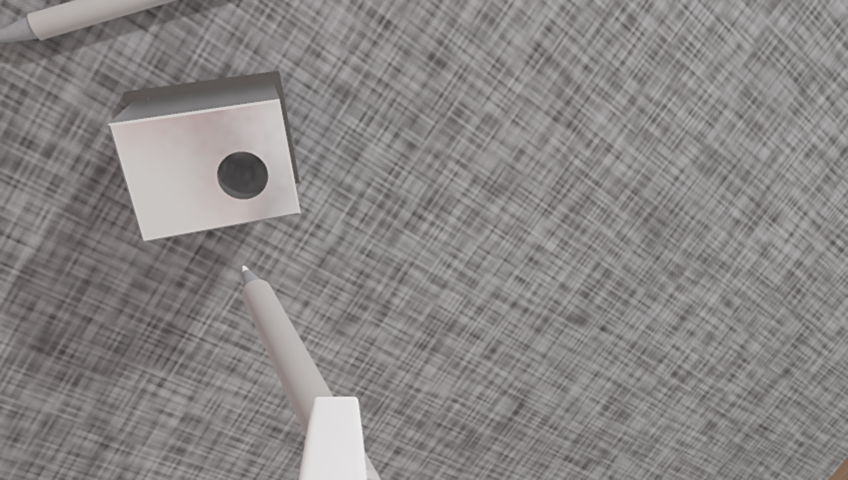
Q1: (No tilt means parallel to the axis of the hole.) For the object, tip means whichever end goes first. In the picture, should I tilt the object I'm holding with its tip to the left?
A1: No
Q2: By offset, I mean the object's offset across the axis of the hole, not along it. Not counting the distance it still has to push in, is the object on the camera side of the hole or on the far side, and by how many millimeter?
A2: On the far side, 31 mm.
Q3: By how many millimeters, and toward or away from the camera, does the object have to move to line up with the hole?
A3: 31 mm toward the camera.
